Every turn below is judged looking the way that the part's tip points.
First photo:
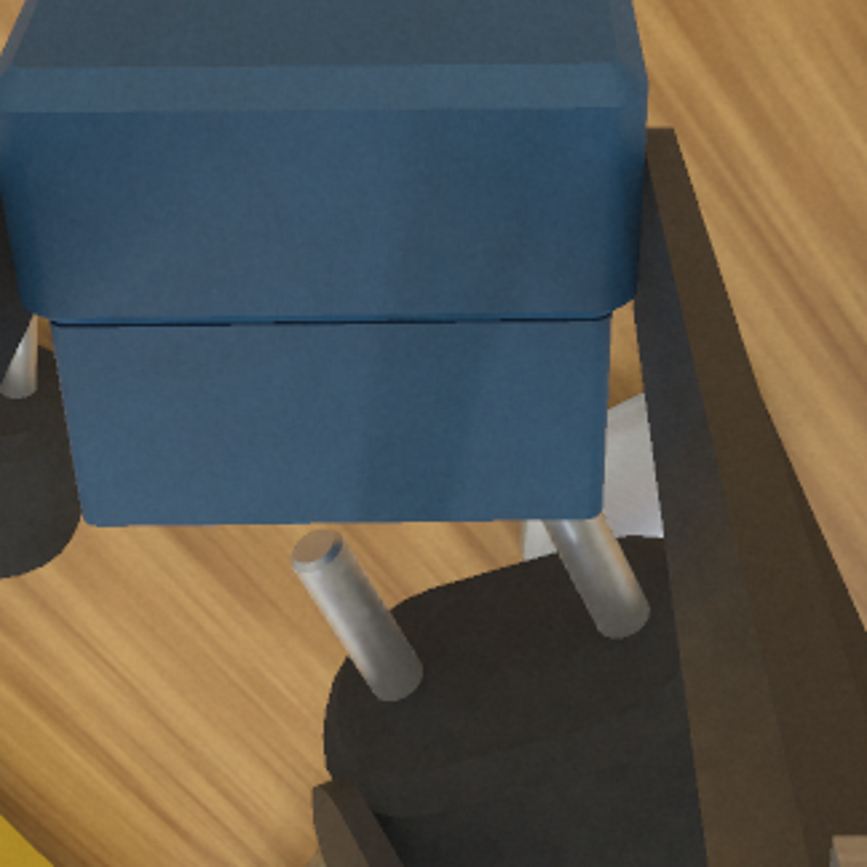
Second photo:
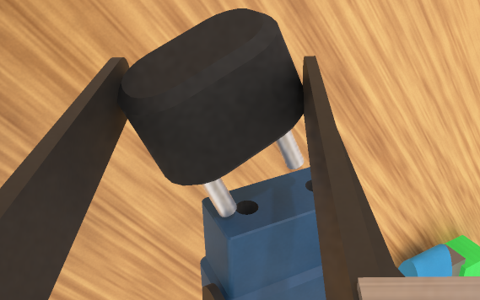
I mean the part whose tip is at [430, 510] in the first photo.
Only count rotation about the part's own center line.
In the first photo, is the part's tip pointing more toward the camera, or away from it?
Toward

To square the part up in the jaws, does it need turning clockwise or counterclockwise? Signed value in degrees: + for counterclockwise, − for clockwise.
-29

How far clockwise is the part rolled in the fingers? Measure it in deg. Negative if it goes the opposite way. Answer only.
-29
